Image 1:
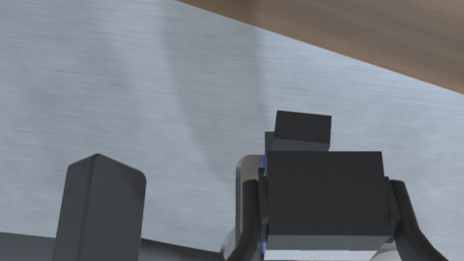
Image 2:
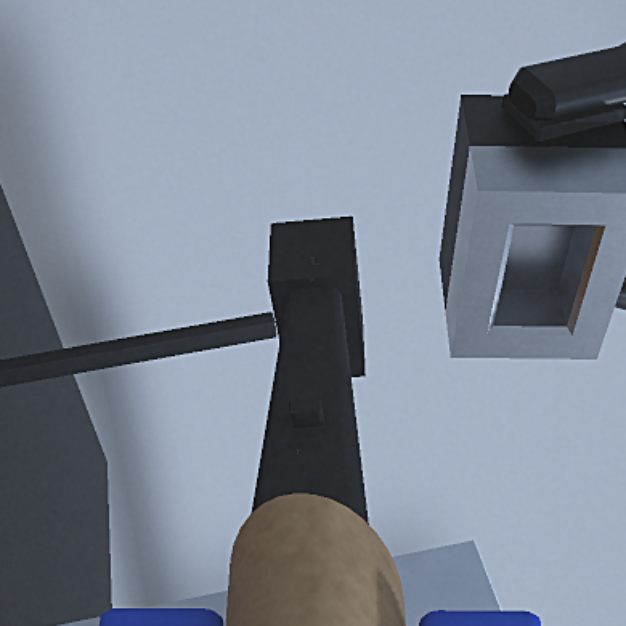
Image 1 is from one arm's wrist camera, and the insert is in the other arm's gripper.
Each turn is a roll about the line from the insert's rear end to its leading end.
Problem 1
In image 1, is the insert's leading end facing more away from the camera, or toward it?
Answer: toward

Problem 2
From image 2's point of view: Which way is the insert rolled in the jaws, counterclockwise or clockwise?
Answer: counterclockwise

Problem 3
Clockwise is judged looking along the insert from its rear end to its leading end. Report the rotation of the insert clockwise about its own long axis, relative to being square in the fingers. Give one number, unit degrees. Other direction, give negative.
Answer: -6.6
